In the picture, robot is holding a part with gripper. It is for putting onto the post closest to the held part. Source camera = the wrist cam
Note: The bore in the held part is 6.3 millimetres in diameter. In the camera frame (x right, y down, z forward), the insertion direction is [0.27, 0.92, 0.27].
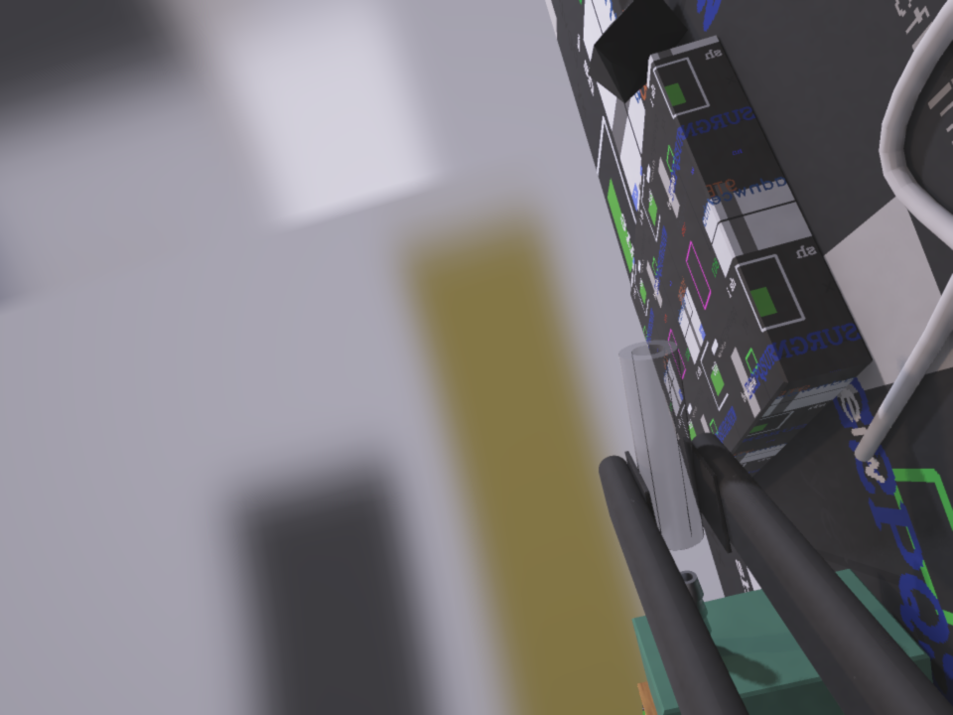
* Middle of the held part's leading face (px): (676, 535)
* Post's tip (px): (686, 577)
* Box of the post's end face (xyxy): [675, 570, 696, 583]
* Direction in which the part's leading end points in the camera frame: [0.22, 0.93, 0.28]
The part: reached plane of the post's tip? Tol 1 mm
No
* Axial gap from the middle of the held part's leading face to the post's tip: 11.5 mm
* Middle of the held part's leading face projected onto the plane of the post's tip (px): (686, 580)
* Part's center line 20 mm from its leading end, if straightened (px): (657, 451)
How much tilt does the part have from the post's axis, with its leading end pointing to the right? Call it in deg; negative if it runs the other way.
-3
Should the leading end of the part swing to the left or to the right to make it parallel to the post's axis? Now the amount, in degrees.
3° right
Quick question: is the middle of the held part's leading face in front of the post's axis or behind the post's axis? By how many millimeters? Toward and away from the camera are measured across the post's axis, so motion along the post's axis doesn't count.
1.3 mm in front
